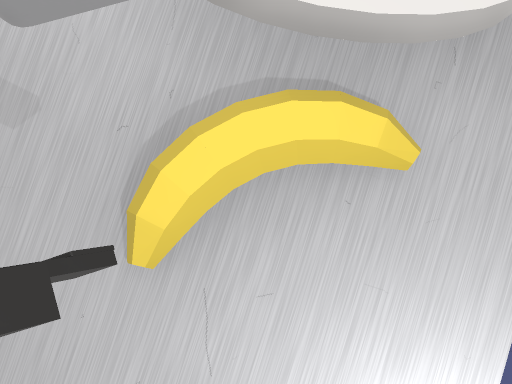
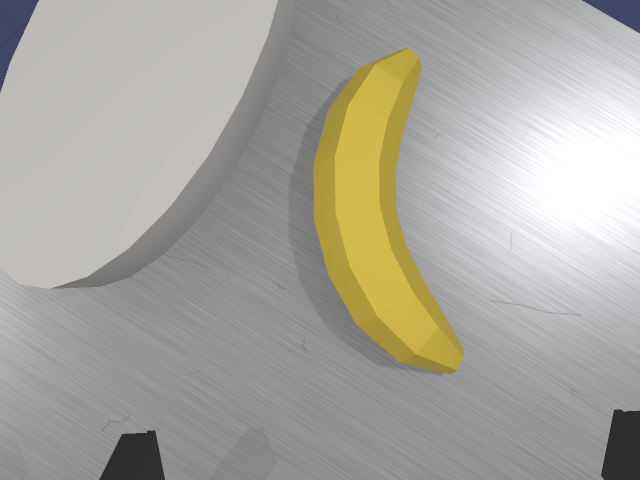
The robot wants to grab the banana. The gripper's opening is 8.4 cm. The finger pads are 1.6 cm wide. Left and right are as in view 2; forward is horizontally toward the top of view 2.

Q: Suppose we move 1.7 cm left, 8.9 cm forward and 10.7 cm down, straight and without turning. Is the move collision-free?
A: No.

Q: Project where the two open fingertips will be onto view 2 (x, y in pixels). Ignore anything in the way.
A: (209, 148) and (411, 138)

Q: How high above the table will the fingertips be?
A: 1.1 cm

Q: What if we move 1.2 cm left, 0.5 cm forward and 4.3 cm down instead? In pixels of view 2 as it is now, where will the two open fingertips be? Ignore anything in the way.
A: (170, 387) and (475, 373)
